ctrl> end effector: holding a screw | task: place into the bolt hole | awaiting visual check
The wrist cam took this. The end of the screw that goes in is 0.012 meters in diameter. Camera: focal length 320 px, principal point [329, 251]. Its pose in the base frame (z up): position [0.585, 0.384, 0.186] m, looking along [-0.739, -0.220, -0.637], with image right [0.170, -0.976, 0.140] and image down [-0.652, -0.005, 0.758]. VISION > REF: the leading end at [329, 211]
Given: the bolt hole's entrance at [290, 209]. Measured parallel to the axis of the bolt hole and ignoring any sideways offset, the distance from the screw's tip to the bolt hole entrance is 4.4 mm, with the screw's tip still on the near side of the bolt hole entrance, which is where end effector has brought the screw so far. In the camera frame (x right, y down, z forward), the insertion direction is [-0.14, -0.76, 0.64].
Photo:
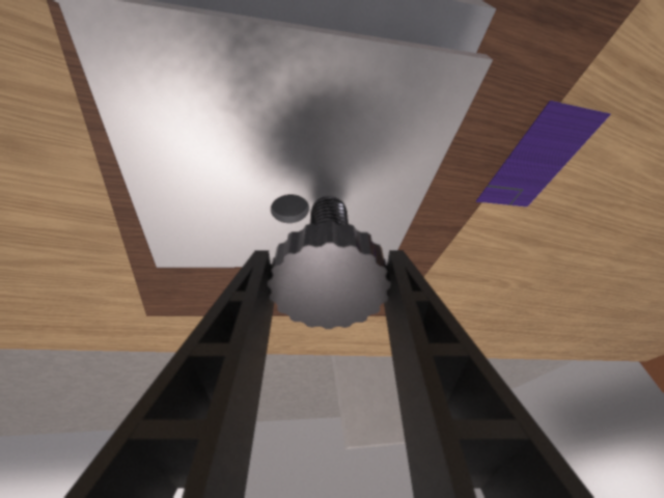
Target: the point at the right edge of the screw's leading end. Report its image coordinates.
[346, 210]
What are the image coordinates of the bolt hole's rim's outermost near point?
[286, 194]
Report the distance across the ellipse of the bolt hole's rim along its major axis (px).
40
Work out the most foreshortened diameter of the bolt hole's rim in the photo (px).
29
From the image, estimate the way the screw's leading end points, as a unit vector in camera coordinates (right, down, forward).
[0.00, -0.63, 0.77]
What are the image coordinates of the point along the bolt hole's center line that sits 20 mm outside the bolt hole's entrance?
[294, 256]
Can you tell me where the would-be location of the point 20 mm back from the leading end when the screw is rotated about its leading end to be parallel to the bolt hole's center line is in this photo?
[339, 259]
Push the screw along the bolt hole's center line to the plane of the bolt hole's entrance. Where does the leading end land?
[327, 202]
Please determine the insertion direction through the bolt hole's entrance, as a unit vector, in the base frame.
[0.00, 0.00, -1.00]
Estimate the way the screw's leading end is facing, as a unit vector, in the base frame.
[-0.16, -0.17, -0.97]
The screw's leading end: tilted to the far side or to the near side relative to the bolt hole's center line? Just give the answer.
Far side
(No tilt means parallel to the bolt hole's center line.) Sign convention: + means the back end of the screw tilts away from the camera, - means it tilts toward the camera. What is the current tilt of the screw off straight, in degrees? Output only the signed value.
-11
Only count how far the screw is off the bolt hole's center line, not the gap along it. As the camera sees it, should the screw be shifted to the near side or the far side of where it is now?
the far side
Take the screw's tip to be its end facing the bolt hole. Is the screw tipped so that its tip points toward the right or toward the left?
Its tip points toward the right.
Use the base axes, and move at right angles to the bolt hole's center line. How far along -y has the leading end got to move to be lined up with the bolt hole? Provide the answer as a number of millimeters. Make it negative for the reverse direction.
-12
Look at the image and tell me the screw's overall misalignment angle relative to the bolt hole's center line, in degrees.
13
